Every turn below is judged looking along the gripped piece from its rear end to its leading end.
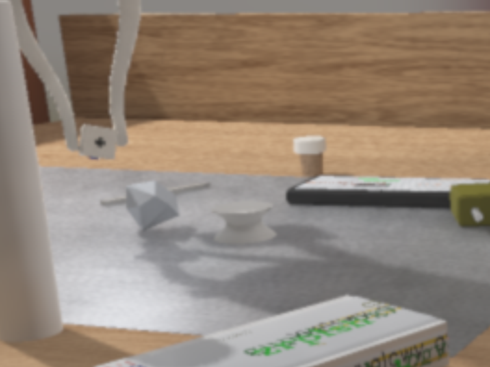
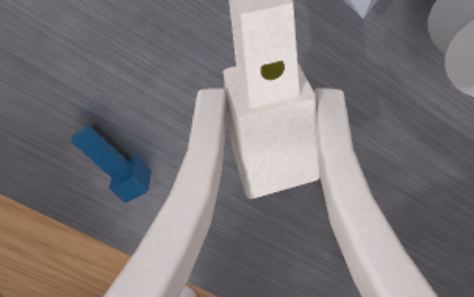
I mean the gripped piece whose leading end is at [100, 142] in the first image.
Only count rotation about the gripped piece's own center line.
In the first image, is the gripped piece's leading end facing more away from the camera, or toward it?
Toward

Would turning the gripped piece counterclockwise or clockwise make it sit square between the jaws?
Clockwise

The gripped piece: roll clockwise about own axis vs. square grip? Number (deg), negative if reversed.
-15
